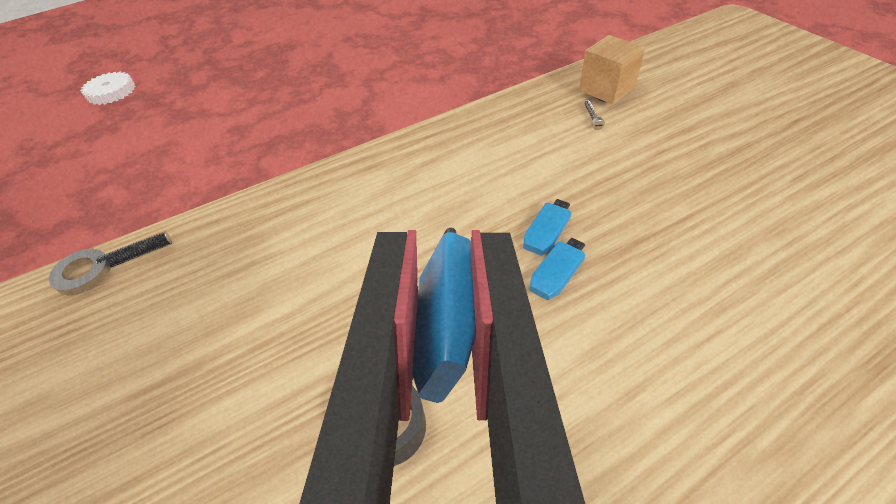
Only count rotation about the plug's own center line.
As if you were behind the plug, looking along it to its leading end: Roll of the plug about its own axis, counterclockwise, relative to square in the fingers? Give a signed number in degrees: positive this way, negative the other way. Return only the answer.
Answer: -24
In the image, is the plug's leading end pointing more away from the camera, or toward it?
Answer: Away
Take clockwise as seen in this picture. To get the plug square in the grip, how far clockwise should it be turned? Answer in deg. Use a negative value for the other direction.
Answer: -24
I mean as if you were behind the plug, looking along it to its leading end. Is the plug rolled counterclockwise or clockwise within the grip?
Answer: Clockwise
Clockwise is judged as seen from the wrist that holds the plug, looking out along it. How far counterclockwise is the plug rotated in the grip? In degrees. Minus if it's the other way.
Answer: -24
